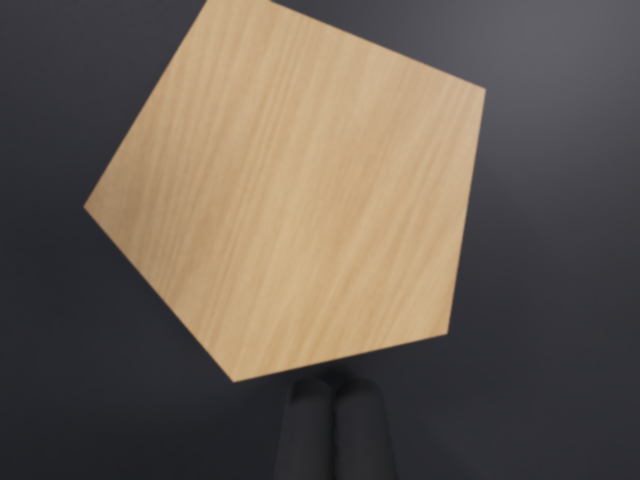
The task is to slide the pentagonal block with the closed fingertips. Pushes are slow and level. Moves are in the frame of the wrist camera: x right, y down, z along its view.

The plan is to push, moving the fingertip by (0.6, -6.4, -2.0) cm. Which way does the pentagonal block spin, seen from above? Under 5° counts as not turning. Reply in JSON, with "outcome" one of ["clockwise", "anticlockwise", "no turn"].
{"outcome": "anticlockwise"}
